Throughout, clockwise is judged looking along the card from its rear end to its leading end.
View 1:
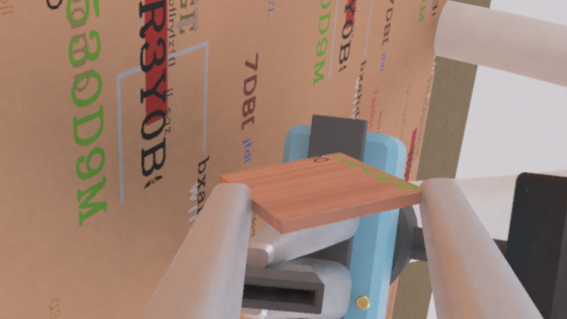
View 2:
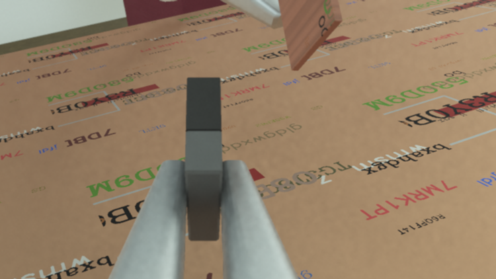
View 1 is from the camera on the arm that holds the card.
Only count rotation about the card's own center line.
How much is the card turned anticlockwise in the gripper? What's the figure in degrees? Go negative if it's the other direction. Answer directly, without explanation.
4
